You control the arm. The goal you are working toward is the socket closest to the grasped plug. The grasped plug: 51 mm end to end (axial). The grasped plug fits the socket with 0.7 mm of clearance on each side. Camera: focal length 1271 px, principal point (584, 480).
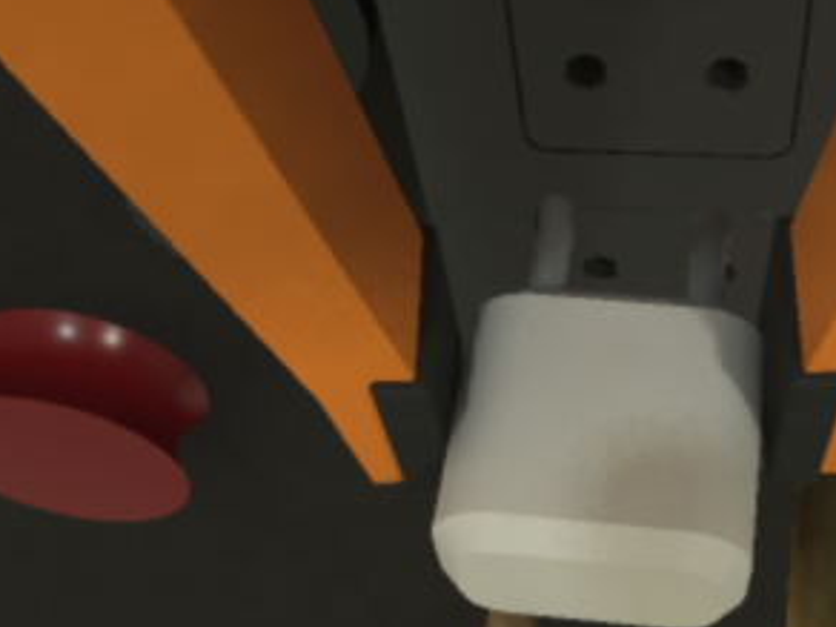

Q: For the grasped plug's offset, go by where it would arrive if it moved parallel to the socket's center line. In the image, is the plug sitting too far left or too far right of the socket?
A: Left
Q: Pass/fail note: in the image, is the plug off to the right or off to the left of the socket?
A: Off to the left
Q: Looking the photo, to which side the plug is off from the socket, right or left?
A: Left
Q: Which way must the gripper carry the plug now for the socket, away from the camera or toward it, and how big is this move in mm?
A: Away from the camera, 1.2 mm.
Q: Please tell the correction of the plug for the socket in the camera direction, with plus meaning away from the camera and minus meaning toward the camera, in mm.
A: +1.2 mm
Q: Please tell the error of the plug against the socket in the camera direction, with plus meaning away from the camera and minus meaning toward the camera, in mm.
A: -1.2 mm
